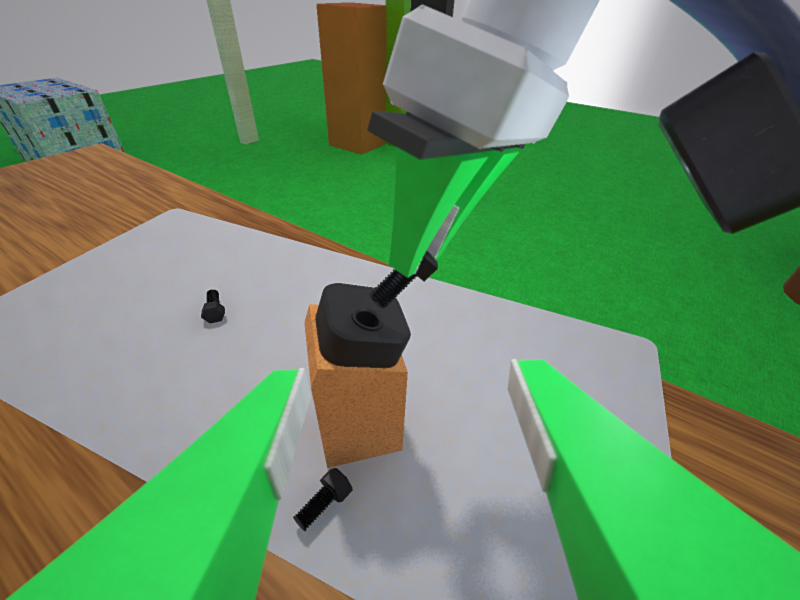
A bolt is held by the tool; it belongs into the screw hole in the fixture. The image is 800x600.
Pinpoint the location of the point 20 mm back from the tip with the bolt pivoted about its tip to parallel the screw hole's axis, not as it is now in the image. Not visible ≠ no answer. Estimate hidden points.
(389, 270)
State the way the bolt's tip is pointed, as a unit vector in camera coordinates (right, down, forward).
[-0.70, 0.67, 0.24]
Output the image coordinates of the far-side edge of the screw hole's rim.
(370, 310)
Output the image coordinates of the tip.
(377, 300)
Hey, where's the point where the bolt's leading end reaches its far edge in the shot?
(377, 296)
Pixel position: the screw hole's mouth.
(368, 317)
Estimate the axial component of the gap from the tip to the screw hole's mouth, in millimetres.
13 mm
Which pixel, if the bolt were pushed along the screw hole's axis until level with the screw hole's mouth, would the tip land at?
(369, 318)
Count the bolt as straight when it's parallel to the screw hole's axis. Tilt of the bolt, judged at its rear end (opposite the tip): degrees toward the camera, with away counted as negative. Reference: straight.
-17°
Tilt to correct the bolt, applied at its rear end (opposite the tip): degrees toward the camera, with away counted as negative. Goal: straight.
17°
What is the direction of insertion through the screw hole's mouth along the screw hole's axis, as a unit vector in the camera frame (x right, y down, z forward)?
[-0.34, 0.76, 0.55]
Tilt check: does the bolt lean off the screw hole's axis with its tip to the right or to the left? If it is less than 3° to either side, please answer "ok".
Left
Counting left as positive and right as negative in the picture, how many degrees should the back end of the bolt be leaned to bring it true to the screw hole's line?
23°
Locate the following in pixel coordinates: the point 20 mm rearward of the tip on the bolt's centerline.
(403, 274)
